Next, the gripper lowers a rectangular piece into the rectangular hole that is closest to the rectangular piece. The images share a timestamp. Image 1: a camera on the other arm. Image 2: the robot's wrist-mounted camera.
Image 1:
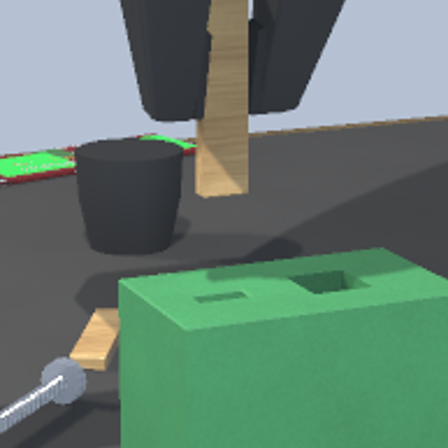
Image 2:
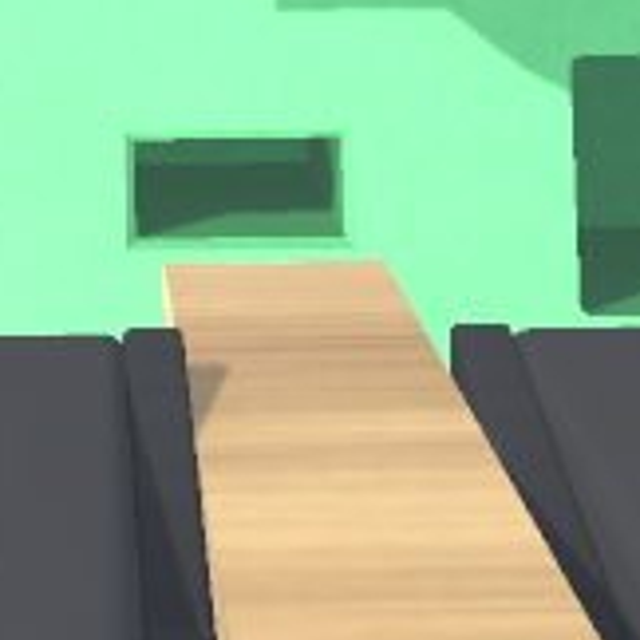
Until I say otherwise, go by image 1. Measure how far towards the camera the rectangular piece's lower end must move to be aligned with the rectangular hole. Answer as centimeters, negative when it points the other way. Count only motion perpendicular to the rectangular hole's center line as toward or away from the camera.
0.0
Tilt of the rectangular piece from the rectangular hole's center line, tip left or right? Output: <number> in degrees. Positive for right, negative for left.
0
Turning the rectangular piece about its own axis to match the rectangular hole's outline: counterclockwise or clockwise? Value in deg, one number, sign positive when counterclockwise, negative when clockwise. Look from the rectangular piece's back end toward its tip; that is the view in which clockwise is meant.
0
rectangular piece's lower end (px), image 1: (222, 194)
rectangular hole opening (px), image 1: (221, 295)
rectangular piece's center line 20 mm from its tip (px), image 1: (222, 78)
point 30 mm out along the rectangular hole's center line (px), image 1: (221, 125)
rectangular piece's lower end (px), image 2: (275, 304)
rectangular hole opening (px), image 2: (239, 189)
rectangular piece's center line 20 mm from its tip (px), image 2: (338, 486)
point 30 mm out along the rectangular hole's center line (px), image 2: (307, 389)
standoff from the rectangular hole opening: 1.8 cm
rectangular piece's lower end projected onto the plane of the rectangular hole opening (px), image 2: (239, 198)
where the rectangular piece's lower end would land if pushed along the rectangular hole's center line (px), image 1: (222, 296)
